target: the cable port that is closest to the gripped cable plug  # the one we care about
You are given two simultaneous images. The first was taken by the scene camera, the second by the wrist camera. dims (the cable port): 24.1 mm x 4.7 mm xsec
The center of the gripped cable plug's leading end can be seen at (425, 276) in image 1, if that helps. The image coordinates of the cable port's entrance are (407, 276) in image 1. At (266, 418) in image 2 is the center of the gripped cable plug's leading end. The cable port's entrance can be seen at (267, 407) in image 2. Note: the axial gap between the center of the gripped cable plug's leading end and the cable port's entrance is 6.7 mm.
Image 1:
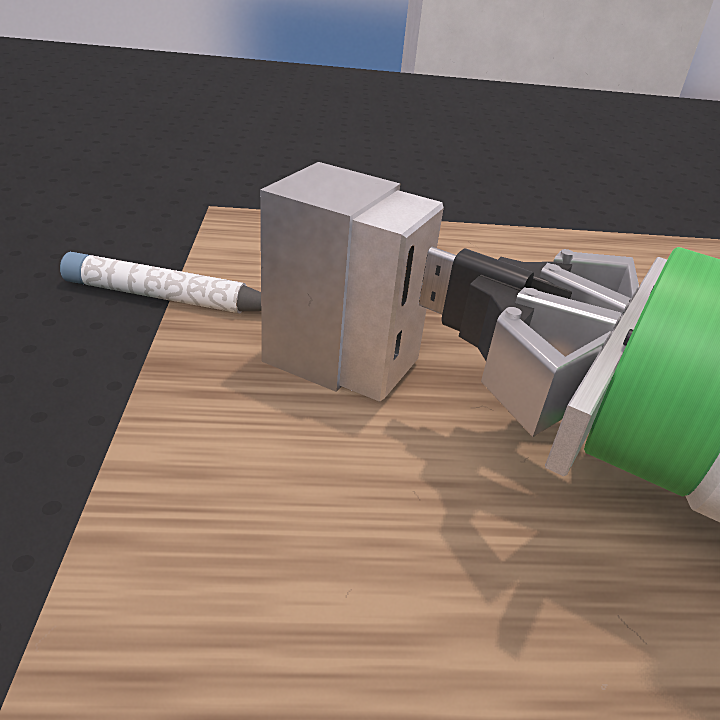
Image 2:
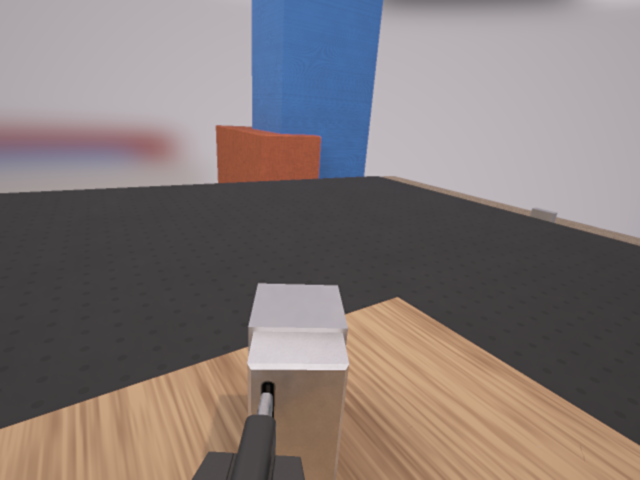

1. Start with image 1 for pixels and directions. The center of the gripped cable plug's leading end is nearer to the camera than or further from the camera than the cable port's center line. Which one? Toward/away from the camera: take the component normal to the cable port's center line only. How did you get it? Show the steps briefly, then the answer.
Image 1: leading end at (425, 276), cable port at (407, 276)
Image 2: leading end at (266, 418), cable port at (267, 407)
Let g be the gap along the axis, d the offset away from image 1's camera, and s the offset downward in image 1
s ≈ -1.8 mm
In image 1 it looks 6.1 mm out along the axis: 0.95 g + 0.32 d = 6.1
In image 2 it looks -0.1 mm across the axis (right is positive): 0.9 d - 0.43 s = -0.1
Solving: g = 6.7 mm, d = -1.0 mm
Final answer: Nearer

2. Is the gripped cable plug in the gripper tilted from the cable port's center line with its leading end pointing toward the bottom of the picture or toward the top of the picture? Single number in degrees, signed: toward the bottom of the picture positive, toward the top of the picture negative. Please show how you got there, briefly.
Leading end at (425, 276)
10 mm back along its center line: (450, 286)
If it were straight, that would be at (451, 284)
The difference has a component of 1.5 px toward the bottom of the picture
At about 2.88 px/mm, that's 1.5 / 2.88 = 0.5 mm
Its tail end leans asin(0.5 / 10) = 3° that way, so its leading end points toward the top of the picture
Final answer: -3

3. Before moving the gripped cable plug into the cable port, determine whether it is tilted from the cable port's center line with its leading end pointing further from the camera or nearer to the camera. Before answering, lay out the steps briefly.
Leading end at (425, 276)
10 mm back along its center line: (450, 286)
If it were straight, that would be at (451, 284)
The difference has a component of 0.4 px nearer to the camera
At about 0.72 px/mm, that's 0.4 / 0.72 = 0.6 mm
Its tail end leans asin(0.6 / 10) = 3° that way, so its leading end points further from the camera
Final answer: Further
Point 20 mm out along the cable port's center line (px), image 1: (458, 292)
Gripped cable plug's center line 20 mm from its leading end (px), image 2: (255, 475)
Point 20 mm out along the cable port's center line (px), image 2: (262, 458)
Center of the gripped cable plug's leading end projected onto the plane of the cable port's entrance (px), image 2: (267, 402)
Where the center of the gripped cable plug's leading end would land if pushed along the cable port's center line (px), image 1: (408, 271)

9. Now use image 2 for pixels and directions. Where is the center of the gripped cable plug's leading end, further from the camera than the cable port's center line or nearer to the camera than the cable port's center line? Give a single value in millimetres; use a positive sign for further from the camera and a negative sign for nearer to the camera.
-2.1

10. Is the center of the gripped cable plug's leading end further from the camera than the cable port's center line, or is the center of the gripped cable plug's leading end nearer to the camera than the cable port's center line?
Nearer
